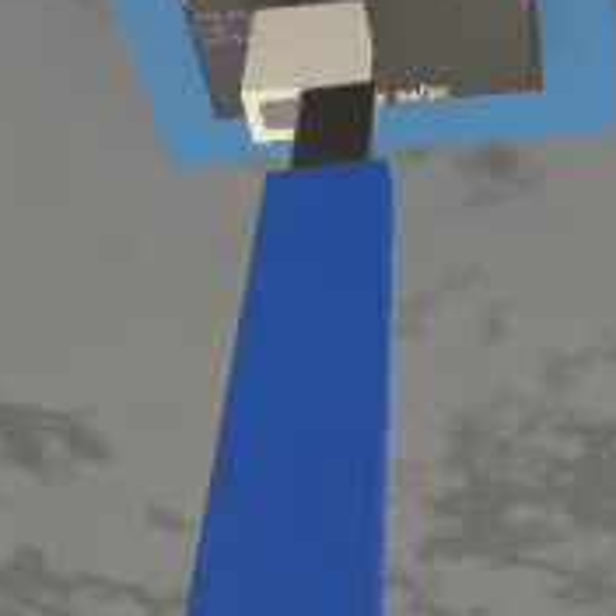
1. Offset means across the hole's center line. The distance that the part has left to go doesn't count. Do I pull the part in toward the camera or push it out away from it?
Push it out away from the camera, 3.0 mm.

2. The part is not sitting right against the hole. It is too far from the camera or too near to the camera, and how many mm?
Too near to the camera, by 3.0 mm.

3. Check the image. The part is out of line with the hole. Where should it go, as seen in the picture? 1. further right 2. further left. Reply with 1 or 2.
2

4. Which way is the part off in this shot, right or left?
It's off to the right.

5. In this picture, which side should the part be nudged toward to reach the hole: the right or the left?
It should be nudged toward the left.
